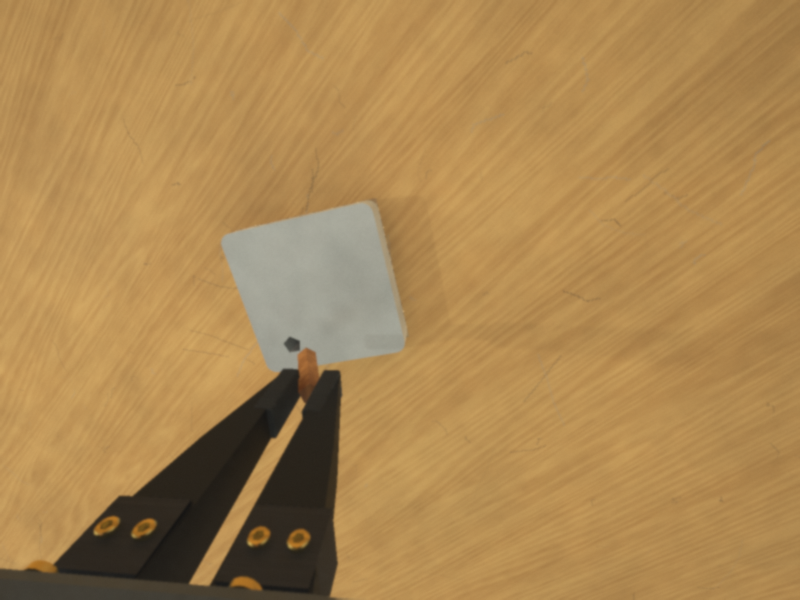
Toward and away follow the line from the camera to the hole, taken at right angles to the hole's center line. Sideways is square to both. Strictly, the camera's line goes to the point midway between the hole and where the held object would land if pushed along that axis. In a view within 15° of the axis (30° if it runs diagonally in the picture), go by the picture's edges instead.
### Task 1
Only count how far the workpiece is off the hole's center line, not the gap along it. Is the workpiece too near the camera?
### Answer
Yes

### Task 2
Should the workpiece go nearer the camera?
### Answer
No

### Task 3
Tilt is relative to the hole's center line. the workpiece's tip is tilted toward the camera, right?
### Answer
no

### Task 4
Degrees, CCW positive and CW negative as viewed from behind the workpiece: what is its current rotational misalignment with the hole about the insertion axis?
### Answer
-12°

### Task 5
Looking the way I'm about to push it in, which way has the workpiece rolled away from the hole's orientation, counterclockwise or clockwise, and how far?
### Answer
Clockwise, 12°.

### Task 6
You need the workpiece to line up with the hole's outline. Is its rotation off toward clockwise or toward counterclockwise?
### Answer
It's off toward clockwise.

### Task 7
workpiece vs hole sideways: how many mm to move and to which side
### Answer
8.3 mm, left

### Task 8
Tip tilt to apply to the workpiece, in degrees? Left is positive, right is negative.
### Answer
-14°

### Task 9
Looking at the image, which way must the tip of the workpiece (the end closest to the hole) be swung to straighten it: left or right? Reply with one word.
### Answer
right

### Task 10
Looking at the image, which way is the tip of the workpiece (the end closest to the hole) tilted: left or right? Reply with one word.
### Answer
left
